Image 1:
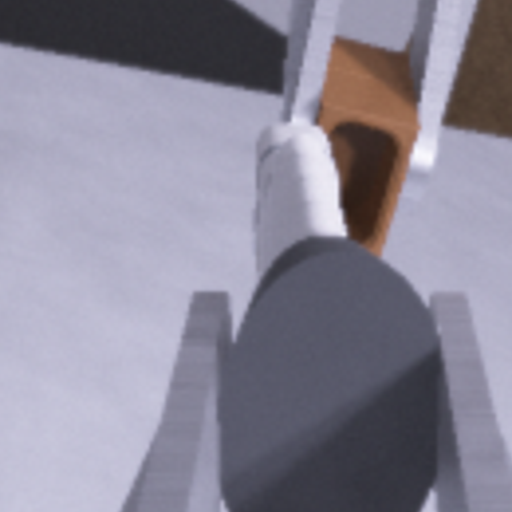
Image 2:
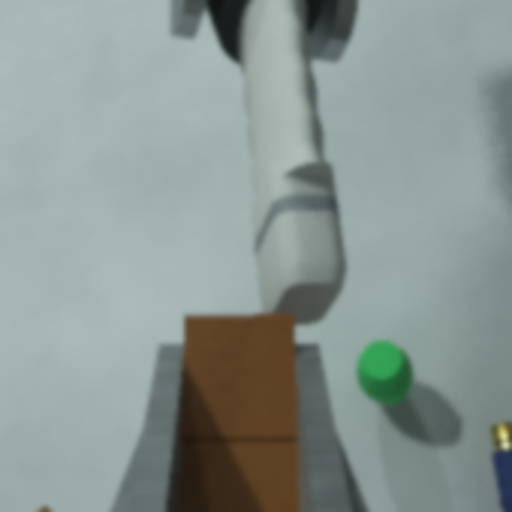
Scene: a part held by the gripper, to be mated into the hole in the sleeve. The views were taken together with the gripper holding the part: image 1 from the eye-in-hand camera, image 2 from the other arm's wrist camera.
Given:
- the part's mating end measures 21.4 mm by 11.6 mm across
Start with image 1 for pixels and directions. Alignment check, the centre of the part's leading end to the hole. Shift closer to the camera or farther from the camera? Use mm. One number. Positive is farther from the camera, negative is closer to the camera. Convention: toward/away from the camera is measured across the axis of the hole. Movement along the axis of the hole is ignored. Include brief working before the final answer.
Image 1: tip at (288, 178), hole at (350, 188)
Image 2: tip at (304, 305), hole at (239, 346)
Let g be the gap along the axis, d the offset away from image 1's camera, and s the offset to the right in image 1
s ≈ -10.4 mm
In image 1 it looks -1.8 mm out along the axis: 0.38 g + 0.92 d + 0.05 s = -1.8
In image 2 it looks 7.0 mm out along the axis: 0.92 g - 0.38 d + 0.09 s = 7.0
Solving: g = 6.9 mm, d = -4.2 mm
Answer: 4.2
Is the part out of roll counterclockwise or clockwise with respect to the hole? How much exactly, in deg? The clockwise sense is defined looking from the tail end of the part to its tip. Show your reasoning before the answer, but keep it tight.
Across its tip, its midline runs from (258, 177) to (318, 179)
Matched to the hole, that would run from (259, 172) to (317, 185)
So it's rolled about 11° counterclockwise
Answer: Counterclockwise, 11 deg
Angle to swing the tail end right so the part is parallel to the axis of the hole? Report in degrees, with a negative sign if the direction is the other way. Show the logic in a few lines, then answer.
Tip at (288, 178)
50 mm back along its center line: (312, 315)
If it were straight, that would be at (277, 320)
The difference has a component of 35.0 px right
At about 7.56 px/mm, that's 35.0 / 7.56 = 4.6 mm
Its tail end leans asin(4.6 / 50) = 5° that way, so its tip points left
Answer: -5
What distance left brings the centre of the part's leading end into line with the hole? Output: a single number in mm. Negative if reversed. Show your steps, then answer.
Tip at (288, 178), hole at (350, 188)
Gap along the axis ≈ 6.9 mm
Pushed straight in, it lands at (289, 163)
Its miss has a component of 61.2 px left
Scale that way ≈ 5.86 px/mm
Offset = 61.2 / 5.86 = 10.4 mm
Answer: -10.4
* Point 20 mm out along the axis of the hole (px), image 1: (351, 236)
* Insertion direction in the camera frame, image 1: [-0.01, -0.37, 0.93]
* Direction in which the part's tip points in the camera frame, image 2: [0.08, 0.90, -0.43]
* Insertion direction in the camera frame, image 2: [0.00, 0.88, -0.47]
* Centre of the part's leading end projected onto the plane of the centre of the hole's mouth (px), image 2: (305, 342)
